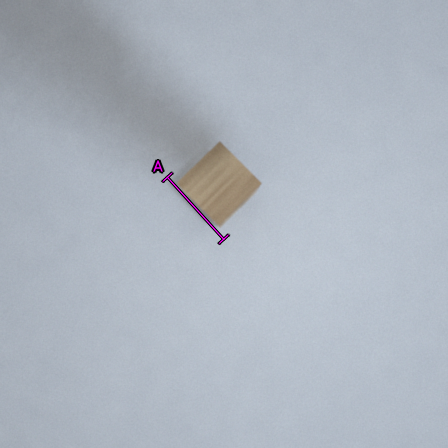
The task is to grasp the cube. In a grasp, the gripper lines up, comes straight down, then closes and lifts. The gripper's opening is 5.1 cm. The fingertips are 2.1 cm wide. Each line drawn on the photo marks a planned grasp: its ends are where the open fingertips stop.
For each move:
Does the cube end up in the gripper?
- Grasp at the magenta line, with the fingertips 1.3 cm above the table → Yes.
